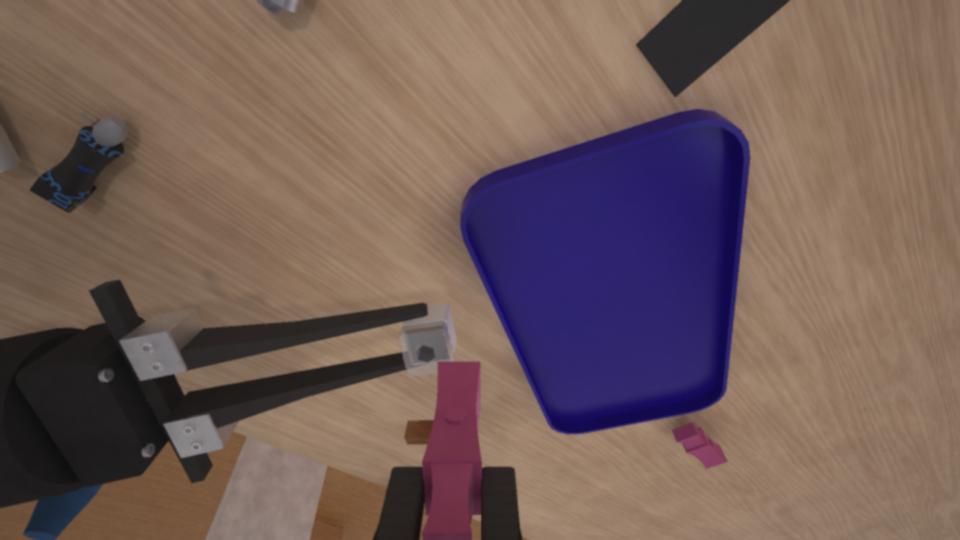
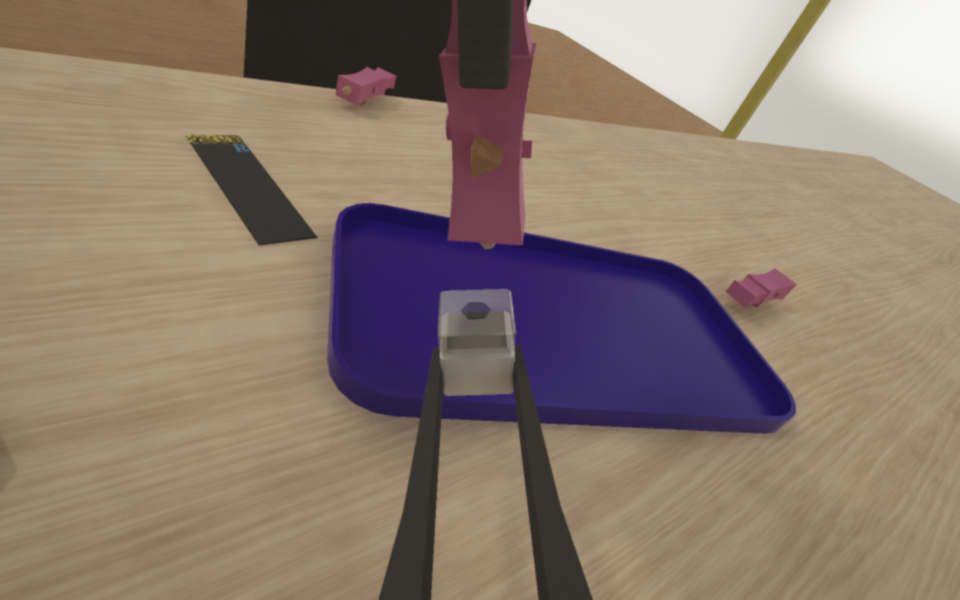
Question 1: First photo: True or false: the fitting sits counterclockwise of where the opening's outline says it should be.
False.

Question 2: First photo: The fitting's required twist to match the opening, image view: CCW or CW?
CCW

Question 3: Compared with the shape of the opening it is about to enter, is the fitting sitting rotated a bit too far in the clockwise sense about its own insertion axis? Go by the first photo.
Yes

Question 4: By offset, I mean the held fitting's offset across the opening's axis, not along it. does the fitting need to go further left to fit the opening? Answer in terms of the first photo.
yes
